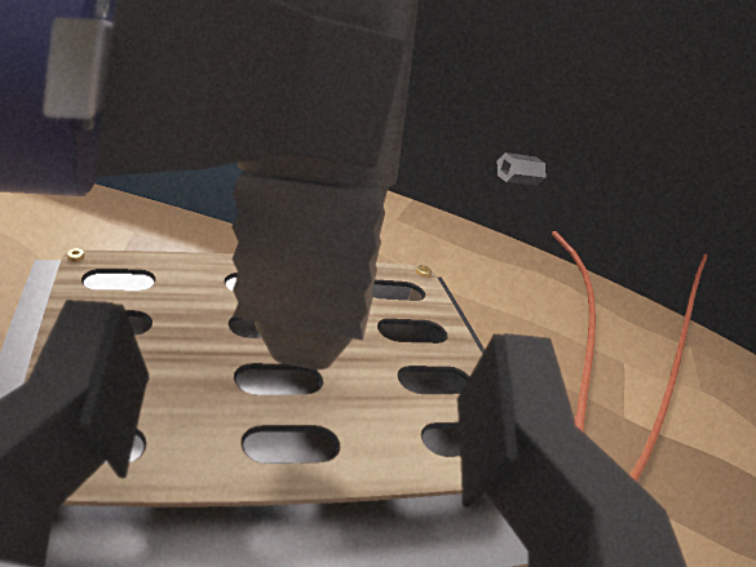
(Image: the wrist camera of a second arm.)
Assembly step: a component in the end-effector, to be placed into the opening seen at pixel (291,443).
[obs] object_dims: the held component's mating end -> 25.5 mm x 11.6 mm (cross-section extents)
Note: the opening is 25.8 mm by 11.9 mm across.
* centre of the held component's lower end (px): (301, 358)
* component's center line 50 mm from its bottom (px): (315, 174)
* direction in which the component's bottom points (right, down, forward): [-0.05, 0.79, 0.61]
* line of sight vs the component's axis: 53°
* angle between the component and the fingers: 81°
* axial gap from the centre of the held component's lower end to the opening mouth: 18.4 mm
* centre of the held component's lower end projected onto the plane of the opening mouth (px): (290, 406)
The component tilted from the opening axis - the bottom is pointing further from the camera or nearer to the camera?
nearer
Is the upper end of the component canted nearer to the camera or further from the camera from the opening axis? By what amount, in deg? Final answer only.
further, 3°
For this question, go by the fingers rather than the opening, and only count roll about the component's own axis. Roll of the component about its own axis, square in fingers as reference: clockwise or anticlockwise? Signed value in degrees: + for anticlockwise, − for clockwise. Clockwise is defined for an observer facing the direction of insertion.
-23
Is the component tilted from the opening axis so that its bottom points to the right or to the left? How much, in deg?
right, 6°
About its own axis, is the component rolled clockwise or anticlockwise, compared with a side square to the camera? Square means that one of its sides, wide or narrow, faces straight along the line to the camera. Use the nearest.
clockwise
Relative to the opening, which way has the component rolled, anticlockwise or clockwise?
clockwise
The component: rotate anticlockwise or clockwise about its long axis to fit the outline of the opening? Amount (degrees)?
anticlockwise, 22°
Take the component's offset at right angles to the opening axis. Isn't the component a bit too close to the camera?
No
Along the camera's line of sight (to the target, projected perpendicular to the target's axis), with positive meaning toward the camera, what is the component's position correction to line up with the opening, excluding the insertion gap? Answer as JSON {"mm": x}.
{"mm": 13.5}
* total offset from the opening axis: 13.7 mm
